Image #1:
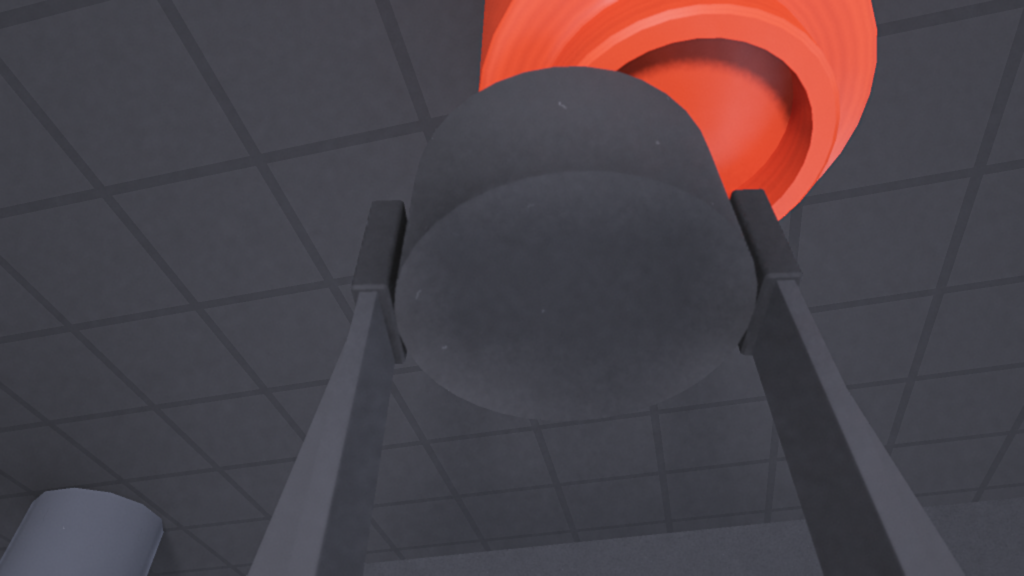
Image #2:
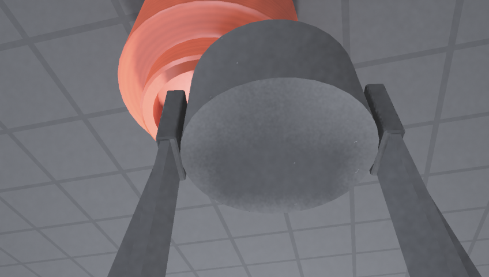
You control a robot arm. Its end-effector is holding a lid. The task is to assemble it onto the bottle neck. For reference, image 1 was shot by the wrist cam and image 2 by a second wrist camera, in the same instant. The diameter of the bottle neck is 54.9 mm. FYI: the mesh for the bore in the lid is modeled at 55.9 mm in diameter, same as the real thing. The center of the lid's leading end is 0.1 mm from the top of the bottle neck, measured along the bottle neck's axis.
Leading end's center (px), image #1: [562, 205]
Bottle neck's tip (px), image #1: [685, 156]
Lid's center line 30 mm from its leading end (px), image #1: [573, 317]
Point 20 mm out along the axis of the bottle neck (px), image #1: [708, 224]
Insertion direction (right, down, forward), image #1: [0.00, -0.70, 0.71]
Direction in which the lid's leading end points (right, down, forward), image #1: [0.00, -0.70, 0.71]
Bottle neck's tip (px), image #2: [212, 118]
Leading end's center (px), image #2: [272, 95]
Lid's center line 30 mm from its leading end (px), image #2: [278, 157]
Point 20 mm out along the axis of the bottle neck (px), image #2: [209, 157]
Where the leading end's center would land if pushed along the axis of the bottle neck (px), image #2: [272, 95]
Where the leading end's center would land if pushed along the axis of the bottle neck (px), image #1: [562, 205]
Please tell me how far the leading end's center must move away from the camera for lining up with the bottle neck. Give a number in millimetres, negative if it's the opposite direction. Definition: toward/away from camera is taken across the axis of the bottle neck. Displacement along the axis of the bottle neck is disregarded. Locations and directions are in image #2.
11.5
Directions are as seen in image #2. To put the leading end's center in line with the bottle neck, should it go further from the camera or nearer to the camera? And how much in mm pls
Further, 11.5 mm
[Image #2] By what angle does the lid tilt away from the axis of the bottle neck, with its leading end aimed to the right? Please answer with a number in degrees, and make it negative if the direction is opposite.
0.0
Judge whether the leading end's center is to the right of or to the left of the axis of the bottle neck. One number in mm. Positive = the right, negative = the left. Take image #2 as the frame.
22.1
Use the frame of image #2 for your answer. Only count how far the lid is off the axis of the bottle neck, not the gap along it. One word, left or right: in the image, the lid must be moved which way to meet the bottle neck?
left
